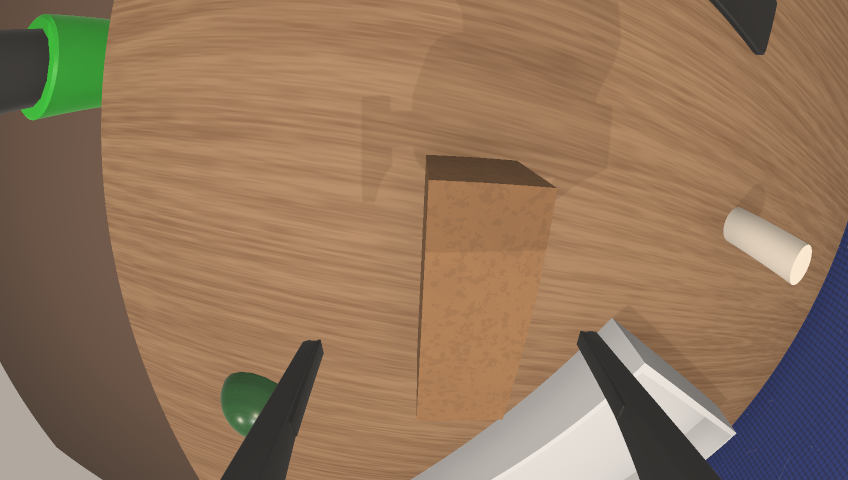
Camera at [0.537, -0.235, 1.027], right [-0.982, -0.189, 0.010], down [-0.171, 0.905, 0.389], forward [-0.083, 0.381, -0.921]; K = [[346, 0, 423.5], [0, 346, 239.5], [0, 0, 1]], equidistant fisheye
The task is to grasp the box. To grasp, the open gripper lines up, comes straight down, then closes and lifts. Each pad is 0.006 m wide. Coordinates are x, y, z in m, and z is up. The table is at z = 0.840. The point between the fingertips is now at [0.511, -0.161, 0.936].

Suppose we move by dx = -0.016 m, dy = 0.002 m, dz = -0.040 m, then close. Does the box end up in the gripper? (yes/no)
yes
